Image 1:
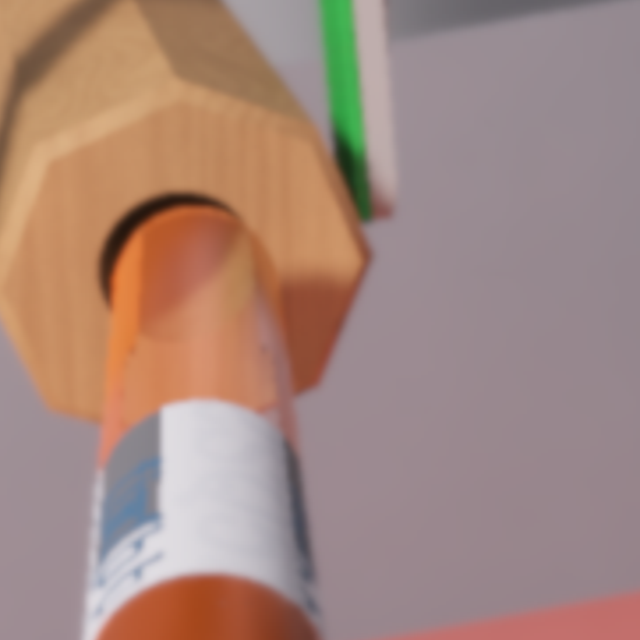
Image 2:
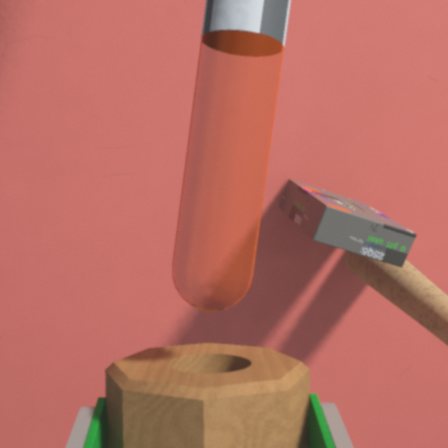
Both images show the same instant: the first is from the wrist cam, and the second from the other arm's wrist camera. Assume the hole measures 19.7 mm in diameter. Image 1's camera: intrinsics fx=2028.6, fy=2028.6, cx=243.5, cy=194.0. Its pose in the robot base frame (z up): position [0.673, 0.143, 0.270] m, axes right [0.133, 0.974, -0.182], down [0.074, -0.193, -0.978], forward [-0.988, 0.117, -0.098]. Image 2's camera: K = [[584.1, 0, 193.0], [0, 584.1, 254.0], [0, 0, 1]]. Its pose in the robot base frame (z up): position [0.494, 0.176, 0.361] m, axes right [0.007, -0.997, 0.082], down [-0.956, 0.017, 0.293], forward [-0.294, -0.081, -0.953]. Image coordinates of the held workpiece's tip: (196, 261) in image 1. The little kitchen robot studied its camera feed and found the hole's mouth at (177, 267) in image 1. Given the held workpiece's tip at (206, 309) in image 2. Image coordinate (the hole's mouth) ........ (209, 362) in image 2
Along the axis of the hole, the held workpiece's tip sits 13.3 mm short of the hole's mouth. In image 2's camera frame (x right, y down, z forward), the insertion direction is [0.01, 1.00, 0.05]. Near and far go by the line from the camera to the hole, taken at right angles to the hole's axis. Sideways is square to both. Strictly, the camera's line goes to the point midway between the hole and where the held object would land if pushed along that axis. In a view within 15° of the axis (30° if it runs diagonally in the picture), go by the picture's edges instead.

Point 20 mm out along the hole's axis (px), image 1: (203, 329)
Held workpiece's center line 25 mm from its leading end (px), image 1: (198, 346)
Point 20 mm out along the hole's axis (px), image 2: (208, 277)
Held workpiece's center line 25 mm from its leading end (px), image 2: (221, 198)
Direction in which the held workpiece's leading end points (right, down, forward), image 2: [-0.13, 0.99, 0.06]
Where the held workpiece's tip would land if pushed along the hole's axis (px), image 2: (207, 368)
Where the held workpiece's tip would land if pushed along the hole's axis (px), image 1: (179, 223)
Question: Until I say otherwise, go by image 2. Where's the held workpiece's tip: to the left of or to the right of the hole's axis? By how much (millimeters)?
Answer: Left, 0.5 mm
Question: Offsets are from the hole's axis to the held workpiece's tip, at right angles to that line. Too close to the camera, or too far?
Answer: Too close.
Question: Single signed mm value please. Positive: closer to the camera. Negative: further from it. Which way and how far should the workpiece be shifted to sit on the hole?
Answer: -5.5
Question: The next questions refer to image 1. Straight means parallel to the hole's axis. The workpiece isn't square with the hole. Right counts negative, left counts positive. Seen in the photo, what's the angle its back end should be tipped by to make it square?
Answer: -7.6°
